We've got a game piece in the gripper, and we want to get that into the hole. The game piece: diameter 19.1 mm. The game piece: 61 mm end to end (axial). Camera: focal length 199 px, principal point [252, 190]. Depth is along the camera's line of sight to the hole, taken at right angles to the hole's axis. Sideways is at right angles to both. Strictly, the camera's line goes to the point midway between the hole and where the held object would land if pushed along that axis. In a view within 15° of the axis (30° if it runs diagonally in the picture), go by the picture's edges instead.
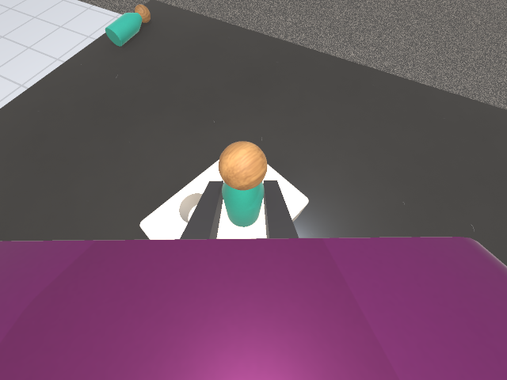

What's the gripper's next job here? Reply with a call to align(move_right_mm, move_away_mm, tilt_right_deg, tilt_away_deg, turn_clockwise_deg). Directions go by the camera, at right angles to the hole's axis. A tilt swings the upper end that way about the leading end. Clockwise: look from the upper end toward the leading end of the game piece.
align(-24.4, 15.9, -2, 1, 0)
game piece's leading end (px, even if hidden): [243, 211]
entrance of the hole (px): [195, 208]
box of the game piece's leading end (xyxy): [228, 197, 258, 226]
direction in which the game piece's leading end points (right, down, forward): [-0.04, 0.40, 0.92]
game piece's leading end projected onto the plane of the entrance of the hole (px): [243, 211]
